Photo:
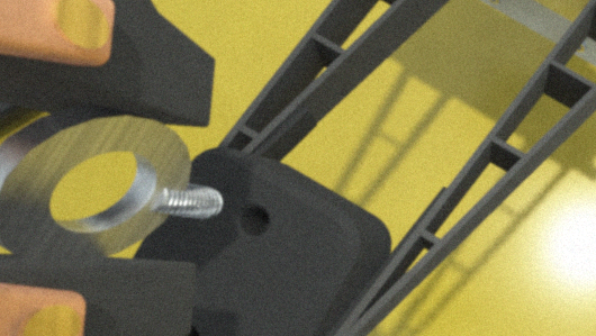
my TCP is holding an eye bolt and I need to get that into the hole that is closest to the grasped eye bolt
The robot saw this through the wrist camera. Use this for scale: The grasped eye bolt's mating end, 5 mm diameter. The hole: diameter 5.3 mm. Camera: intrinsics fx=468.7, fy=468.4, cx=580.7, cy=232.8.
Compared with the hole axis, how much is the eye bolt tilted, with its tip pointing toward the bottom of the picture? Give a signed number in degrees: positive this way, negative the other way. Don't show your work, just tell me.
2
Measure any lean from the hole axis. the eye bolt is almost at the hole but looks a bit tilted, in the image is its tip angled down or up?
its tip is angled down.
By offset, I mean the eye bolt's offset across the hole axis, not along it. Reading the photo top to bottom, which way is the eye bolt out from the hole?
Toward the top
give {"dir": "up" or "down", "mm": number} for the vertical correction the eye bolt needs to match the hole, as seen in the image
{"dir": "down", "mm": 2.3}
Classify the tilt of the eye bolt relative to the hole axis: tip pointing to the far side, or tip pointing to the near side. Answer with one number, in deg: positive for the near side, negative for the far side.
-1
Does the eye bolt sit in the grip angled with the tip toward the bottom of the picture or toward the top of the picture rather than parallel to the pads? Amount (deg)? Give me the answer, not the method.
2° down
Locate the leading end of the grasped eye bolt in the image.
(207, 203)
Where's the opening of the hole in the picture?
(252, 221)
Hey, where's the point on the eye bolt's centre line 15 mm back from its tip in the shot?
(114, 188)
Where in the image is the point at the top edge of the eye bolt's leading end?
(209, 187)
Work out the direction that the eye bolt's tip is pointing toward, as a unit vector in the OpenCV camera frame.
[-0.02, 0.06, 1.00]
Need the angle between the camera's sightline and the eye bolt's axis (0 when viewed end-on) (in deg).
38
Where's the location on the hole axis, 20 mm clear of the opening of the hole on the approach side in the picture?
(150, 213)
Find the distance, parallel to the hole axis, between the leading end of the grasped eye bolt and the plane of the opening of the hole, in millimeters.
10.3 mm
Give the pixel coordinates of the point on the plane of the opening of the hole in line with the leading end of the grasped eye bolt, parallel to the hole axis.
(253, 208)
